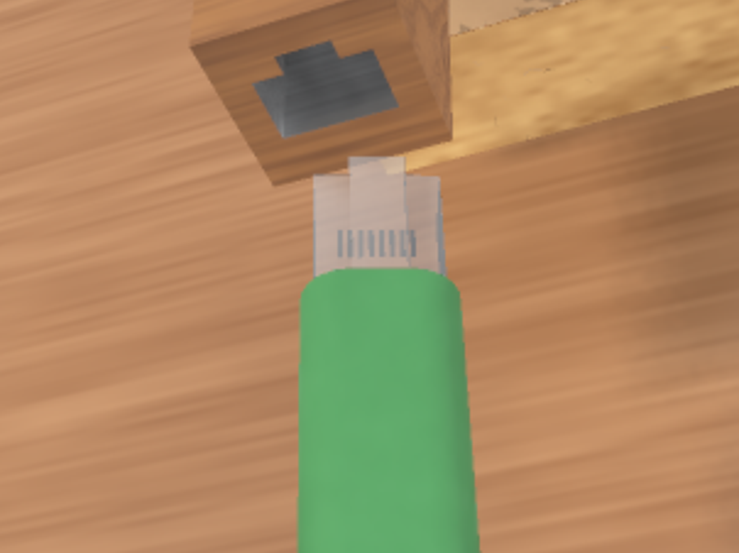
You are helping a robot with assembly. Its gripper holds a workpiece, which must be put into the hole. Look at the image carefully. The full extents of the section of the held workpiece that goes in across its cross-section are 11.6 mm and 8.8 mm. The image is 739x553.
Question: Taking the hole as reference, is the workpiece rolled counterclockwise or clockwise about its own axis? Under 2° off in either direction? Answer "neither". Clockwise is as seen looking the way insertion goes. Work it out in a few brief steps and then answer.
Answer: Across its tip, its midline runs from (314, 200) to (437, 200)
Matched to the hole, that would run from (319, 217) to (434, 183)
So it's rolled about 21° clockwise
Final answer: clockwise

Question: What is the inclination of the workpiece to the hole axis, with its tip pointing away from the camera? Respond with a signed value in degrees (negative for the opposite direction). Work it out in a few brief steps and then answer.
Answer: If it were straight, the workpiece would be seen about 46° from end-on
It's seen about 43° from end-on
Its back end leans 46 - 43 = 3° toward the camera, so its tip points away from the camera
Final answer: 3

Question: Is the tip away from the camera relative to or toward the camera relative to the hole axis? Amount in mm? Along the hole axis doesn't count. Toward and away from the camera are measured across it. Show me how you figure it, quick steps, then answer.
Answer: Tip at (376, 200), hole at (326, 95)
Gap along the axis ≈ 11.0 mm
Pushed straight in, it lands at (376, 117)
Its miss has a component of 20.4 px away from the camera
Scale that way ≈ 8.04 px/mm
Offset = 20.4 / 8.04 = 2.5 mm
Final answer: away, 2.5 mm

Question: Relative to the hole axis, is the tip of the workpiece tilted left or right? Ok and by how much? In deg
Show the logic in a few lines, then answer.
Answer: Tip at (376, 200)
30 mm back along its center line: (384, 456)
If it were straight, that would be at (374, 468)
The difference has a component of 9.5 px right
At about 12.1 px/mm, that's 9.5 / 12.1 = 0.8 mm
Its back end leans asin(0.8 / 30) = 2° that way, so its tip points left
Final answer: left, 2°

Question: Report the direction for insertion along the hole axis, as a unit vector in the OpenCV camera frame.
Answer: [-0.02, -0.87, 0.49]

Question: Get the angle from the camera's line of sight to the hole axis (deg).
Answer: 42°

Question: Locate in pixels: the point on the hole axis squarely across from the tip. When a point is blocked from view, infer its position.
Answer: (323, 179)
